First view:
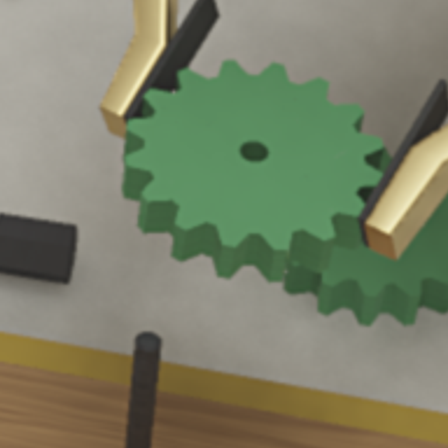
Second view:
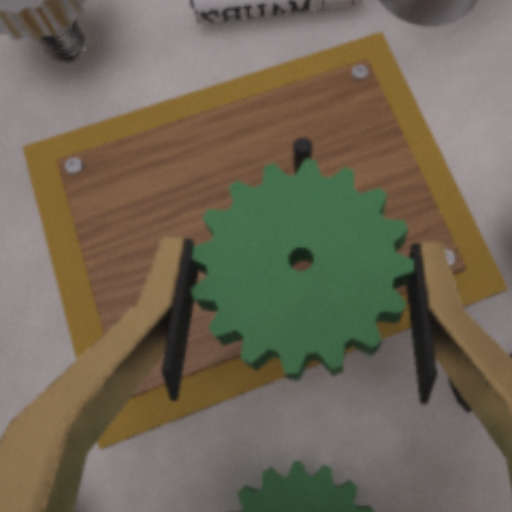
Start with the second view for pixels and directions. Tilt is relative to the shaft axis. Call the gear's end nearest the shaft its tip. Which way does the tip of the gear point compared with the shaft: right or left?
Right
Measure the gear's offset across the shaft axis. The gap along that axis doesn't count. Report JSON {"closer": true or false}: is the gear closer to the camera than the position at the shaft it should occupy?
{"closer": true}
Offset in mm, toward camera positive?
36.7 mm
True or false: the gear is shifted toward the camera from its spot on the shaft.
True
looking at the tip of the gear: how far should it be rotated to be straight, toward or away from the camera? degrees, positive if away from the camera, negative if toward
+3.5°
